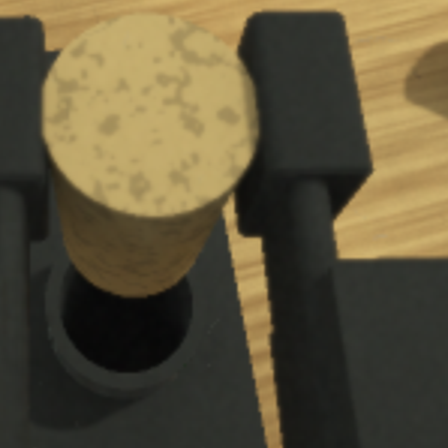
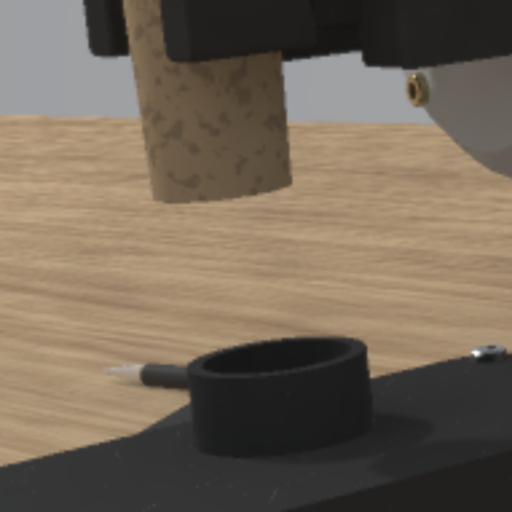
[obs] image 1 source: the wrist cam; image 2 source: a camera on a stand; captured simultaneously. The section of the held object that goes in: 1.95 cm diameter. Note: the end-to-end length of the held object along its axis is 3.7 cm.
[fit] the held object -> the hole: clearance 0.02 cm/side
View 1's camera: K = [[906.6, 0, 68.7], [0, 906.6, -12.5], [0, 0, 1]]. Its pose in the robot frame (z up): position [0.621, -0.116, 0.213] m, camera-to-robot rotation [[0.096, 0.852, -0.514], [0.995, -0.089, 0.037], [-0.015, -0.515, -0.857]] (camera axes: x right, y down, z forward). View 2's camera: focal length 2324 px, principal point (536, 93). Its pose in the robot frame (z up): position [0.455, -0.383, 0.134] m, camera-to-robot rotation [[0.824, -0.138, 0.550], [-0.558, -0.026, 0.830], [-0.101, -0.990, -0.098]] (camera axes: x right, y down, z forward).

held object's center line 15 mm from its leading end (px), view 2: (209, 78)
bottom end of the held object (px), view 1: (132, 224)
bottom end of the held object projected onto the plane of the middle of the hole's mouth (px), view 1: (125, 268)
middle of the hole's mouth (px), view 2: (276, 356)
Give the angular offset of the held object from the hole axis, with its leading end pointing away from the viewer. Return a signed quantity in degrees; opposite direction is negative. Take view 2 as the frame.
0.0
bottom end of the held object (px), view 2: (222, 191)
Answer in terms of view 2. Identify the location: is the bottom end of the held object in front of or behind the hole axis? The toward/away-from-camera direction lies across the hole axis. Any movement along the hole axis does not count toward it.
in front
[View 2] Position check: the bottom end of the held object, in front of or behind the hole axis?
in front
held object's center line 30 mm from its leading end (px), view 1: (145, 138)
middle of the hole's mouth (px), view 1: (125, 301)
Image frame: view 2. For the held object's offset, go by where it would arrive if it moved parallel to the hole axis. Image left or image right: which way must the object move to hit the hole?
Image right
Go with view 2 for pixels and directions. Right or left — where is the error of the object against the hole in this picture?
Left
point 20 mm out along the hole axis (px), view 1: (131, 267)
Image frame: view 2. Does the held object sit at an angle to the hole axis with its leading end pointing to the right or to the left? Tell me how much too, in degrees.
0.0°
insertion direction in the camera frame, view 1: [0.01, 0.52, 0.86]
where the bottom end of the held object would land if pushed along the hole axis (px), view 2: (242, 362)
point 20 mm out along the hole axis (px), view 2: (259, 208)
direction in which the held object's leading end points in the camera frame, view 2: [0.10, 0.99, 0.10]
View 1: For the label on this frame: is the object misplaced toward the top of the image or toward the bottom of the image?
Top
